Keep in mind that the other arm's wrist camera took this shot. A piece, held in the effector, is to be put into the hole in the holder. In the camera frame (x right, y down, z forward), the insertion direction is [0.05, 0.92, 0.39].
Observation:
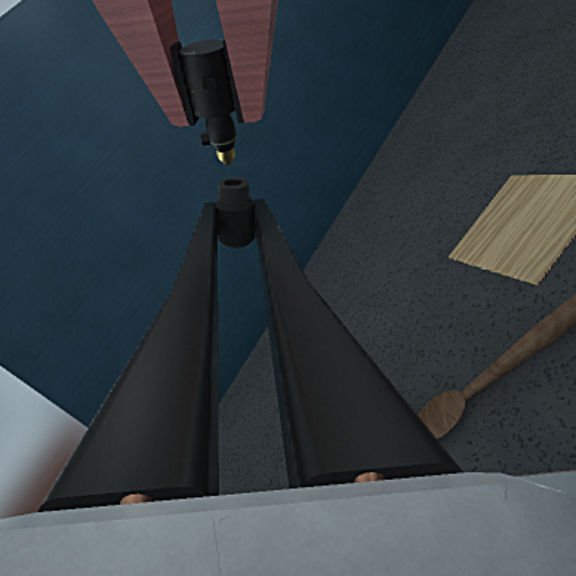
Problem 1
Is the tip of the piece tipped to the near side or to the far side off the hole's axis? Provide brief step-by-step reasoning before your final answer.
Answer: If it were straight, the piece would be seen about 71° from end-on
It's seen about 61° from end-on
Its tail end leans 71 - 61 = 10° to the near side, so its tip points to the far side
Answer: Far side

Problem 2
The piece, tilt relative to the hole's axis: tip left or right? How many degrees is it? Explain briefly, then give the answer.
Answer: Tip at (228, 162)
30 mm back along its center line: (211, 86)
If it were straight, that would be at (222, 81)
The difference has a component of 10.6 px left
At about 2.92 px/mm, that's 10.6 / 2.92 = 3.6 mm
Its tail end leans asin(3.6 / 30) = 7° that way, so its tip points right
Answer: Right, 7°
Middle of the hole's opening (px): (233, 182)
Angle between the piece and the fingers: 0°
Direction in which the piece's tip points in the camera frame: [0.16, 0.82, 0.55]

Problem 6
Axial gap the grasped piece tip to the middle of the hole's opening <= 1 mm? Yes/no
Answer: No
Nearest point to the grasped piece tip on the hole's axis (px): (231, 162)
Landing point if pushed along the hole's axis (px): (229, 182)
